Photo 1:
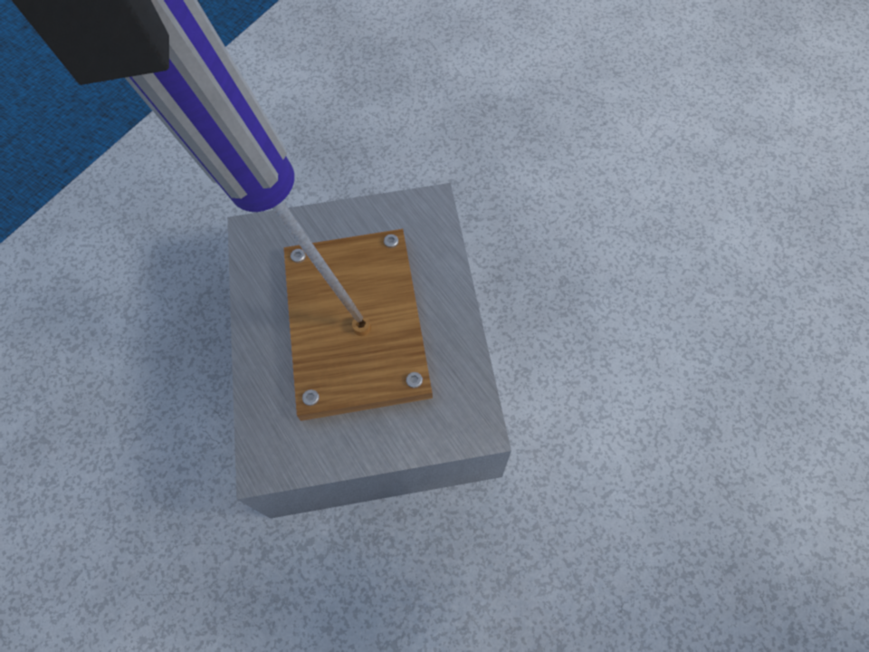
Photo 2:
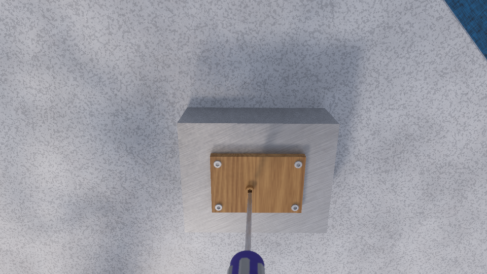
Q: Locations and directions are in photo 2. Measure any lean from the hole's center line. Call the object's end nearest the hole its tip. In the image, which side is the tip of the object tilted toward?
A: Right

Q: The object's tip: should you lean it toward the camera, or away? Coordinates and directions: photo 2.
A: toward
